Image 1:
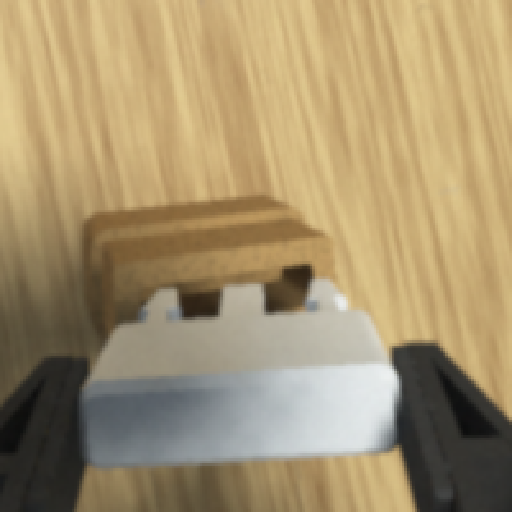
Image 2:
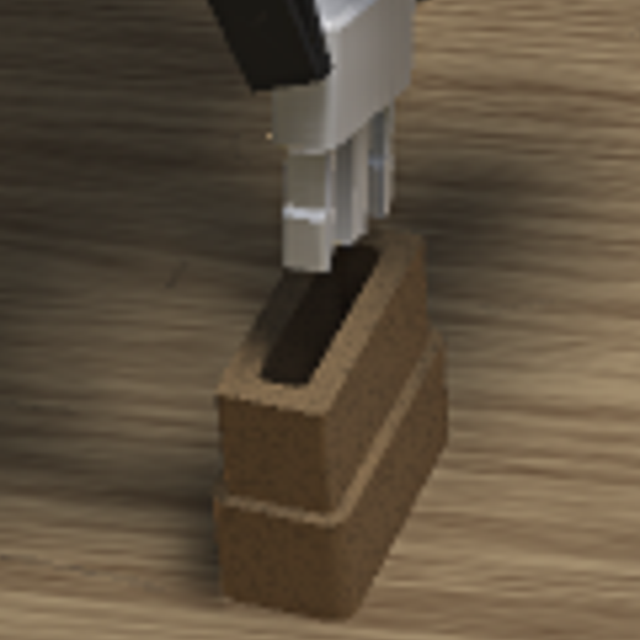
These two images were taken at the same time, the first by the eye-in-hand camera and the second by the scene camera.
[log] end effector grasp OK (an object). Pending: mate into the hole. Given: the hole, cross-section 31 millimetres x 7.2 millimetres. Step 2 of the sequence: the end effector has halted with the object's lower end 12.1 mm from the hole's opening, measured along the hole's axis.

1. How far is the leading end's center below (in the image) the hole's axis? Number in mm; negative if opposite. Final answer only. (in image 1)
-3

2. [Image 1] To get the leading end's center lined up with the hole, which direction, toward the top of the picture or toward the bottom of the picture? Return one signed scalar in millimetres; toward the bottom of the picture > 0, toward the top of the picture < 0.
+3

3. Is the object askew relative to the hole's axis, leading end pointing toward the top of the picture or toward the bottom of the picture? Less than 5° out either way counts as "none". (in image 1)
none

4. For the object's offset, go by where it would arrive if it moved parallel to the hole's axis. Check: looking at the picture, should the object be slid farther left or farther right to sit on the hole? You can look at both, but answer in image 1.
Farther right

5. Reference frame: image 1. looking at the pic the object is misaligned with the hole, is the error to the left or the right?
to the left

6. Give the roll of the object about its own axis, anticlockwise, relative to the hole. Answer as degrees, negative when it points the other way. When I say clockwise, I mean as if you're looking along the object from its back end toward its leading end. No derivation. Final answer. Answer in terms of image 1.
+1

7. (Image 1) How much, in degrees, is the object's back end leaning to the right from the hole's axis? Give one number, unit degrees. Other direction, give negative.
-19

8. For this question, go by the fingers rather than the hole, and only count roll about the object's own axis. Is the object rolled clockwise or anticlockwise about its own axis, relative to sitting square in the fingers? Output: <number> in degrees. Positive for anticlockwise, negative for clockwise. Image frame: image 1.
+1

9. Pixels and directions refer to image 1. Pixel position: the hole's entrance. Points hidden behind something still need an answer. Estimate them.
(231, 296)

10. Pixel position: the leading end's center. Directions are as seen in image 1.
(244, 303)

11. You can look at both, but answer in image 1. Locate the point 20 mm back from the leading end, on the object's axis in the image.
(241, 360)

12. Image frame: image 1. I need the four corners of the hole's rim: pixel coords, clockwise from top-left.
(140, 287), (313, 262), (316, 304), (141, 334)

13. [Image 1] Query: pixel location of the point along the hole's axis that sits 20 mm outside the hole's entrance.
(272, 338)

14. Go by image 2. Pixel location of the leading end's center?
(337, 238)

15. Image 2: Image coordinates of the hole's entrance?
(321, 313)

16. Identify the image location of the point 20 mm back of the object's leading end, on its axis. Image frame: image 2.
(343, 92)

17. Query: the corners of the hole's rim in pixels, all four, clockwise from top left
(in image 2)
(336, 239), (386, 249), (305, 389), (254, 379)

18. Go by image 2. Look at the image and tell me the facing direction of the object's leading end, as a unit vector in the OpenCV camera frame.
[-0.08, 0.87, 0.48]

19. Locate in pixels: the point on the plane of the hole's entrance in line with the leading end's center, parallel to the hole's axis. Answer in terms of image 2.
(343, 310)

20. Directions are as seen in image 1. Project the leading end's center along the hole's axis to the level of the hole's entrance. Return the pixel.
(222, 282)

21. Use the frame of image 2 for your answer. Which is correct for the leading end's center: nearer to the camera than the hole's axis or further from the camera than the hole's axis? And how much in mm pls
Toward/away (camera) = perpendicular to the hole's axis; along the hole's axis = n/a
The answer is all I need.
0 mm

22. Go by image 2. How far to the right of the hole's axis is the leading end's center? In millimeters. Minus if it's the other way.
+3

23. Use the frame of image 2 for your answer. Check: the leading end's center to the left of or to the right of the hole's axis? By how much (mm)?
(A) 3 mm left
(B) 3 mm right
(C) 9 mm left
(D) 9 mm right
B
